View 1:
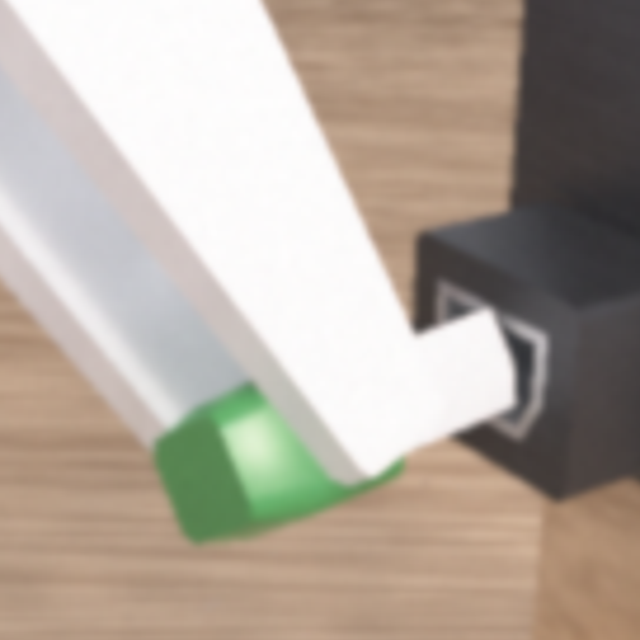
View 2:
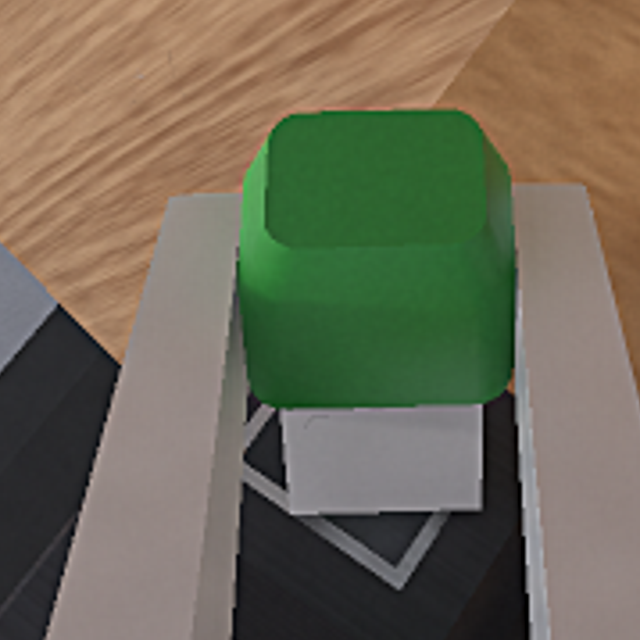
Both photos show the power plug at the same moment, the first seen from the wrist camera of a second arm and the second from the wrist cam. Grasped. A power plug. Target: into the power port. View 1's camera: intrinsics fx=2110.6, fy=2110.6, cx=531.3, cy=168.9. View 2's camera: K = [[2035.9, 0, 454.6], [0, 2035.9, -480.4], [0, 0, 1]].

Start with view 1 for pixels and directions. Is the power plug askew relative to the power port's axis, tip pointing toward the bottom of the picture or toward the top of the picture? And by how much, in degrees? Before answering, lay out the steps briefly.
Tip at (471, 370)
30 mm back along its center line: (246, 462)
If it were straight, that would be at (239, 437)
The difference has a component of 26.3 px toward the bottom of the picture
At about 10.0 px/mm, that's 26.3 / 10.0 = 2.6 mm
Its rear end leans asin(2.6 / 30) = 5° that way, so its tip points toward the top of the picture
Final answer: Up, 5°

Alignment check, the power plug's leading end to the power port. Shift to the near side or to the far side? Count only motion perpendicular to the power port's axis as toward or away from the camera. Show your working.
View 1: tip at (471, 370), power port at (487, 363)
View 2: tip at (385, 451), power port at (355, 456)
Let g be the gap along the axis, d the offset away from view 1's camera, and s the offset downward in view 1
s ≈ 0.2 mm
In view 1 it looks 2.0 mm out along the axis: 0.8 g + 0.6 d = 2.0
In view 2 it looks 2.5 mm across the axis (right is positive): 0.99 d + 0.17 s = 2.5
Solving: g = 0.6 mm, d = 2.5 mm
Final answer: Near side

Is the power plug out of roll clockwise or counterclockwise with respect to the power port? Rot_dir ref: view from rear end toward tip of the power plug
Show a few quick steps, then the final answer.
Across its tip, its midline runs from (452, 326) to (489, 414)
Matched to the power port, that would run from (471, 327) to (471, 412)
So it's rolled about 35° counterclockwise
Final answer: Counterclockwise
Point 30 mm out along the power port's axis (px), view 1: (255, 430)
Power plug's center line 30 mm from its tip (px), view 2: (377, 224)
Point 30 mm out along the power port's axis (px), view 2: (338, 262)
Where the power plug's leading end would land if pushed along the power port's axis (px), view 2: (385, 455)
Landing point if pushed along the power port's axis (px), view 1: (475, 369)

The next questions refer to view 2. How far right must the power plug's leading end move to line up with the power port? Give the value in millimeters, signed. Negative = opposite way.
-2.5

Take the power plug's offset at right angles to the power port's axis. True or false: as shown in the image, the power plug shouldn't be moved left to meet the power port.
False
